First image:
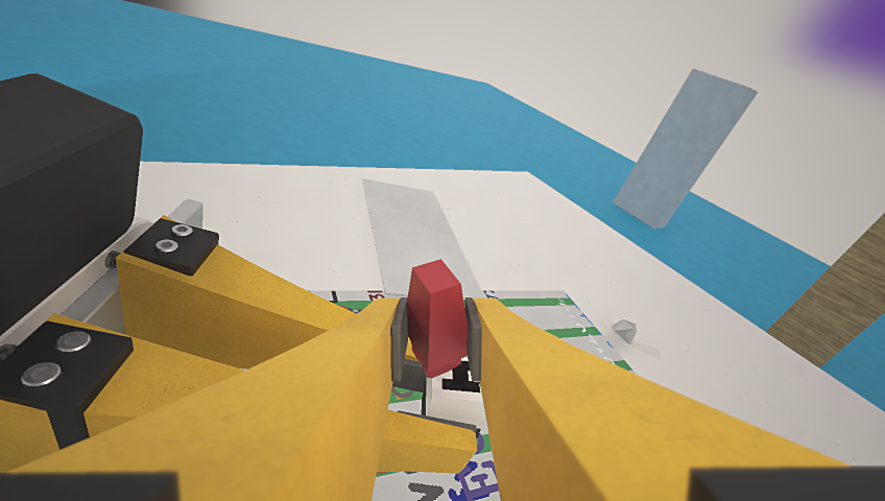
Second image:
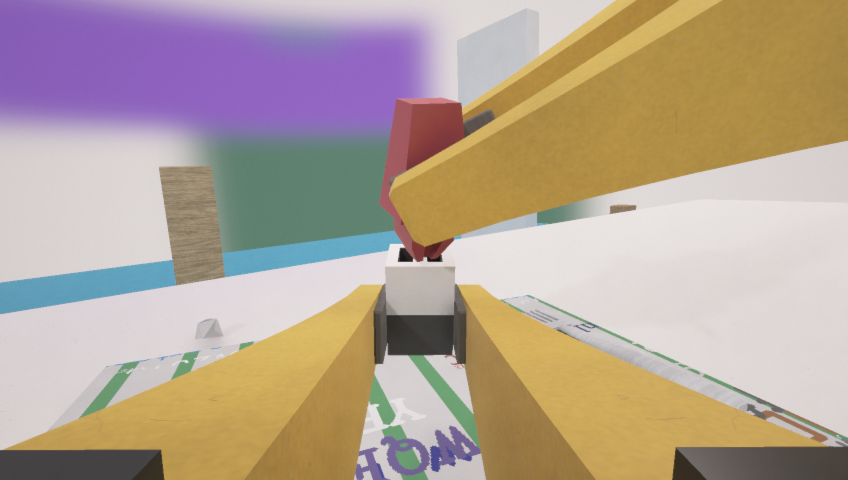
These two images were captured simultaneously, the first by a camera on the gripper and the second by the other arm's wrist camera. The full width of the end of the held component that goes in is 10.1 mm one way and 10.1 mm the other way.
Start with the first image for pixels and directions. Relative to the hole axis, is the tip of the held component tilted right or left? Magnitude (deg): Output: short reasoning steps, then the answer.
Tip at (436, 368)
30 mm back along its center line: (436, 287)
If it were straight, that would be at (455, 286)
The difference has a component of 18.2 px left
At about 4.23 px/mm, that's 18.2 / 4.23 = 4.3 mm
Its tail end leans asin(4.3 / 30) = 8° that way, so its tip points right
Answer: 8° right

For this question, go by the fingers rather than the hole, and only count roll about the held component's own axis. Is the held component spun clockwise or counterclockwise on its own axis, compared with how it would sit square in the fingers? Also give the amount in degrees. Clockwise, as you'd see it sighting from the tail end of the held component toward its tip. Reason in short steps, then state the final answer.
Across its tip, its midline runs from (427, 371) to (444, 365)
Square in the fingers, that would run from (427, 368) to (445, 368)
So it's rolled about 26° counterclockwise
Answer: 26° counterclockwise

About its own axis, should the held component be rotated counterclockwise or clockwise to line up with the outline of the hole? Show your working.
Across its tip, its midline runs from (427, 371) to (444, 365)
Matched to the hole, that would run from (427, 368) to (445, 368)
So it's rolled about 26° counterclockwise
Answer: clockwise

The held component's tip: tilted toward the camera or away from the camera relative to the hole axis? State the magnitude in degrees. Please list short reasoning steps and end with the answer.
If it were straight, the held component would be seen about 40° from end-on
It's seen about 37° from end-on
Its tail end leans 40 - 37 = 3° toward the camera, so its tip points away from the camera
Answer: 3° away

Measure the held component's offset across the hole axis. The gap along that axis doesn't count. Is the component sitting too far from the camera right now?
No

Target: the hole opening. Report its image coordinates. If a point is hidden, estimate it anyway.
(460, 375)

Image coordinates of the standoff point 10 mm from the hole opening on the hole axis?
(467, 351)

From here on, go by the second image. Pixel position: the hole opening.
(420, 254)

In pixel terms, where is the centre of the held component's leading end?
(422, 255)

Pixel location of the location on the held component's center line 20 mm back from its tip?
(425, 170)

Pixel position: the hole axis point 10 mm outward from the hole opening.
(420, 215)

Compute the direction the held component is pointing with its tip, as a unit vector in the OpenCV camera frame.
[-0.04, 0.89, 0.45]

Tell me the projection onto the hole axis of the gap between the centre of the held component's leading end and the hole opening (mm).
2.5

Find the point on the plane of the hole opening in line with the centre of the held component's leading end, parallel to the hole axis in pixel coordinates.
(422, 265)

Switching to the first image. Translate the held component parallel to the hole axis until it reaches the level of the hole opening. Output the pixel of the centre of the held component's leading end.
(434, 374)

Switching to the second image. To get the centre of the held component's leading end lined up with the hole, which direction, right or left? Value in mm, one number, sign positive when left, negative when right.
0.5

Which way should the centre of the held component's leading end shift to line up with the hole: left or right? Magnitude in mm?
0.5 mm left
